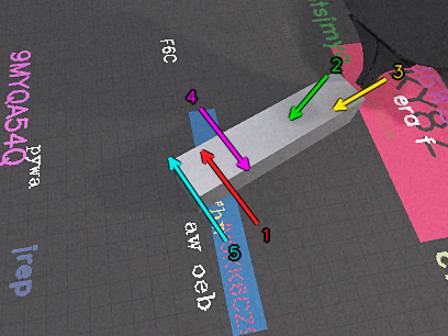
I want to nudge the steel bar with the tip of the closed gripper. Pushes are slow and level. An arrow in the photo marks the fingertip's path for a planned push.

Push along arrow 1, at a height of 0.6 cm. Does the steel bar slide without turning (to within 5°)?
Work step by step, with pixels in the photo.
The push goes from [256, 223] to [203, 152].
In the photo, it goes mostly up.
The center of mass is at [271, 138]. Projected to the push's height, it's at [269, 144].
The push's line passes left of the center of mass.
Pushing up, left of the center of mass, turns it clockwise.
Answer: No
